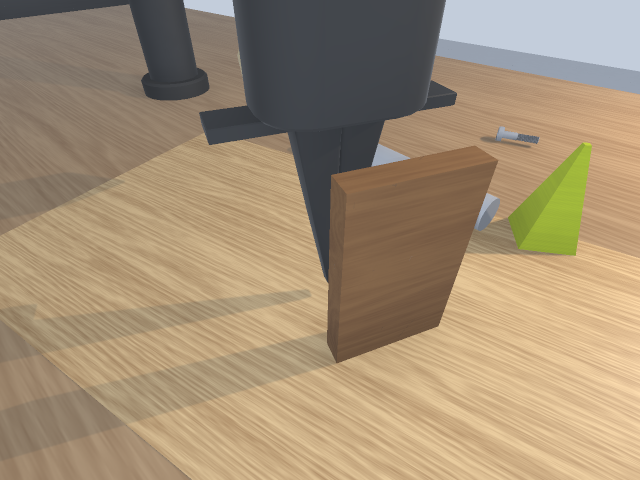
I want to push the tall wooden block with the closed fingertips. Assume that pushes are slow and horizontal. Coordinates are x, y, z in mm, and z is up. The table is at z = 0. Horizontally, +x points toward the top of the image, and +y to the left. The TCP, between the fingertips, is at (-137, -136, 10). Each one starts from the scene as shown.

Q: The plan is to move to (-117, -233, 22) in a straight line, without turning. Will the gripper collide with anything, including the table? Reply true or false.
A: false

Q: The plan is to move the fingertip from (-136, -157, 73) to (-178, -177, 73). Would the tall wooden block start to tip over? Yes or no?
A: Yes
